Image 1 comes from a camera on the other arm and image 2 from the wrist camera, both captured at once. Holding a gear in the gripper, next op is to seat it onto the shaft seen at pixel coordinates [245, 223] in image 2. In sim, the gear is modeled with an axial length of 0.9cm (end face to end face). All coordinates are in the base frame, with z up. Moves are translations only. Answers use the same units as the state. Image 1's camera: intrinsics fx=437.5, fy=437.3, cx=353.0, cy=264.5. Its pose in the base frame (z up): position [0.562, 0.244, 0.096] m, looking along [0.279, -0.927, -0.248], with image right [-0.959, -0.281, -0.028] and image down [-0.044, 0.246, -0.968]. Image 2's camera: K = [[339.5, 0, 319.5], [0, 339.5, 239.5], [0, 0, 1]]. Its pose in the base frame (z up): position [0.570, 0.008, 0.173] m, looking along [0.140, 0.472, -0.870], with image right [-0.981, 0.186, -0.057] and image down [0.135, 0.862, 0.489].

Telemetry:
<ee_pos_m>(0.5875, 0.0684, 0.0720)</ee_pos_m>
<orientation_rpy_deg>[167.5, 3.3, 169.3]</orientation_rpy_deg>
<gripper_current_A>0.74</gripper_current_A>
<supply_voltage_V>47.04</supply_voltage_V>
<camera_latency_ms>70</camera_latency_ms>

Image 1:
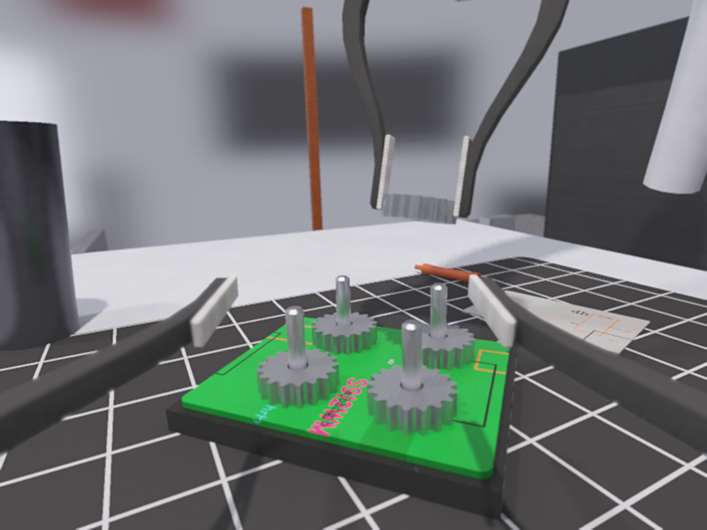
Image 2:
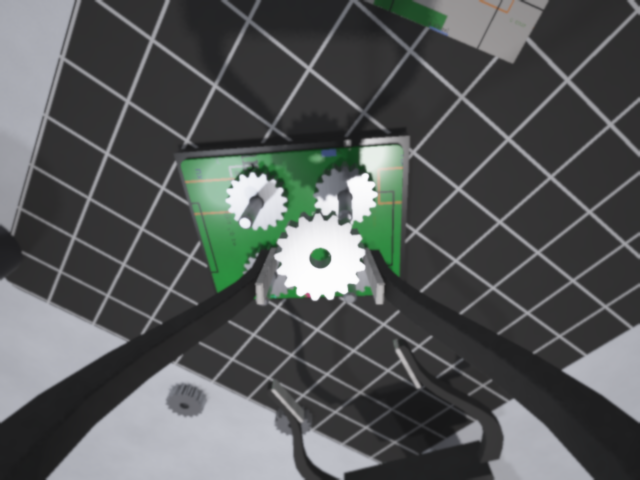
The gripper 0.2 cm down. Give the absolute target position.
(0.5875, 0.0684, 0.0700)
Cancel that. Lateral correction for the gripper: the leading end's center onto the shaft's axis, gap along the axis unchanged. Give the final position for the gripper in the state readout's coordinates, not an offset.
(0.6217, 0.0654, 0.0720)
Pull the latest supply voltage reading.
47.04 V
